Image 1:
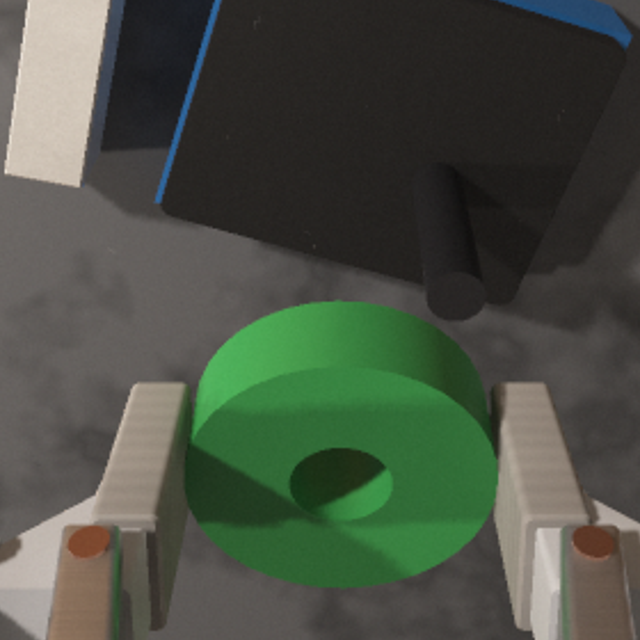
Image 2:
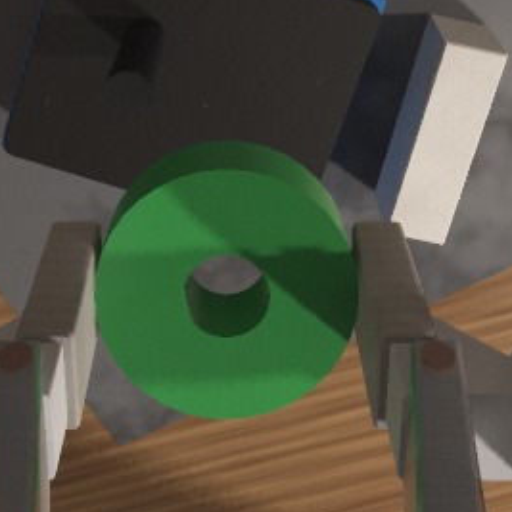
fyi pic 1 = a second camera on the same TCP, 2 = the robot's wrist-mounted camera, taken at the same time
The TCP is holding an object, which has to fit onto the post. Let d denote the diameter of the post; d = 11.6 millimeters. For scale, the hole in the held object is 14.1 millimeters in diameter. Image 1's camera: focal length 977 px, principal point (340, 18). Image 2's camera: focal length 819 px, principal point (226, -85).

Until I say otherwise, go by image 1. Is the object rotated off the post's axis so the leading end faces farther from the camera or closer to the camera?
Closer
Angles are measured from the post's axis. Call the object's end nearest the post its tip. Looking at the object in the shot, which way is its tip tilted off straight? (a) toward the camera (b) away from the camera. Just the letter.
a
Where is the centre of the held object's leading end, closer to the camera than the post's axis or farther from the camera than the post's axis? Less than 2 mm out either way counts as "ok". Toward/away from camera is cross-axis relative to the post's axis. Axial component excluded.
Closer
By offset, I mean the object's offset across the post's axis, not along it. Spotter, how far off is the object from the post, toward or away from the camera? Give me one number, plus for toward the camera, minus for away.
+14.6 mm
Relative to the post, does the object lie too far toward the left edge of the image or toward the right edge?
It lies too far toward the left edge.
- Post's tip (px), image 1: (456, 297)
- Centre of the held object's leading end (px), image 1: (340, 412)
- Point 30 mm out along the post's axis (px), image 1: (476, 413)
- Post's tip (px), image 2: (127, 95)
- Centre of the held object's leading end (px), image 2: (226, 256)
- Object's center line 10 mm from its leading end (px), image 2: (226, 288)
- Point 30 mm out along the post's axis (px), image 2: (108, 156)
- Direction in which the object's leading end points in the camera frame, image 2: [0.00, -0.11, 0.99]
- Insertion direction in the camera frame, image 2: [0.00, -0.17, 0.99]
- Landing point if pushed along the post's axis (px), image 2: (226, 147)
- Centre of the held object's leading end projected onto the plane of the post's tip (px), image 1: (340, 242)
